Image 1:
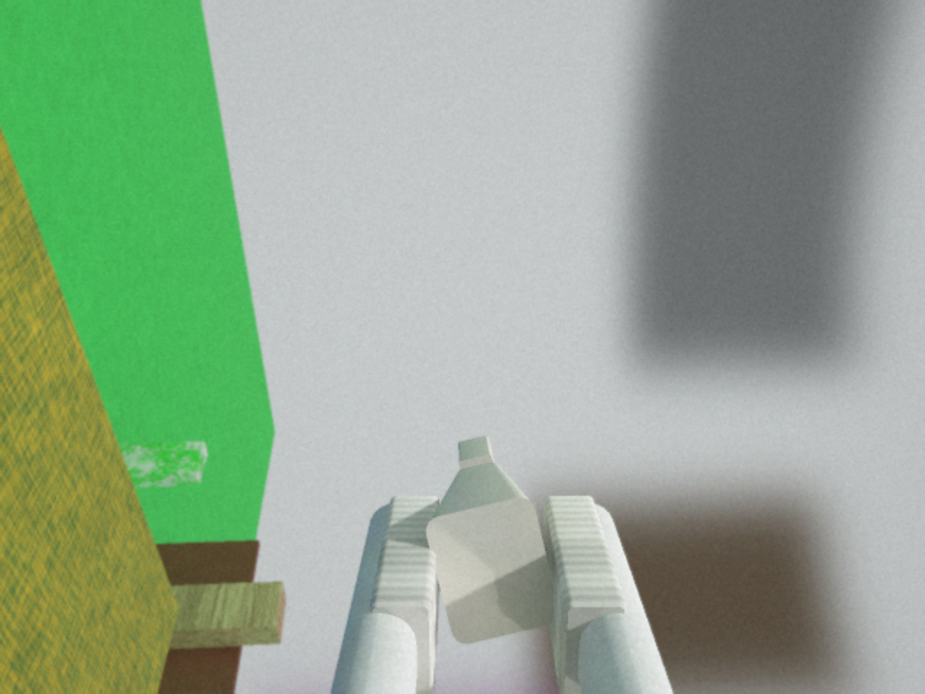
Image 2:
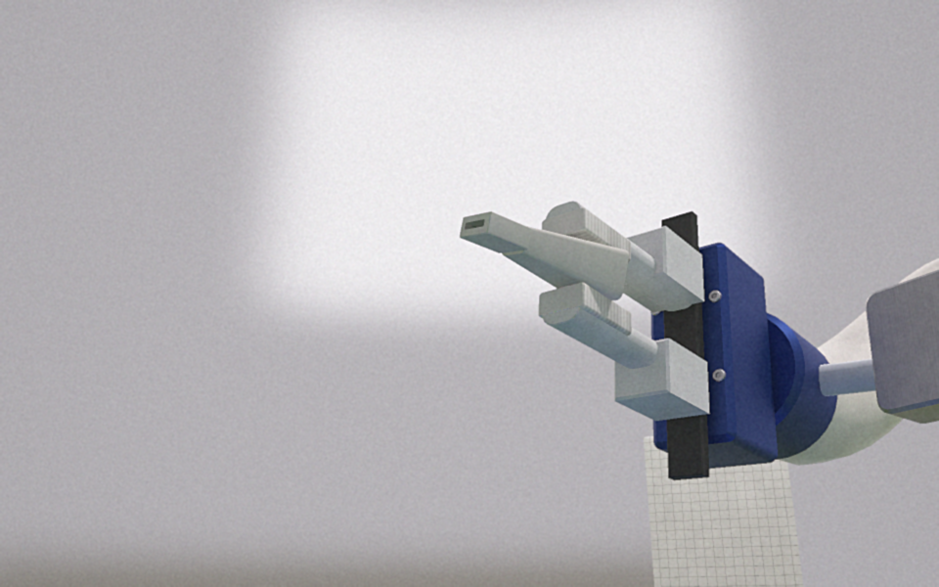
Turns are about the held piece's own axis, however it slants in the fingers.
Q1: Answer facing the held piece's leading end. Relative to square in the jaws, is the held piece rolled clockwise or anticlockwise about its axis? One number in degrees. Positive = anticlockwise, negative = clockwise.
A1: -14
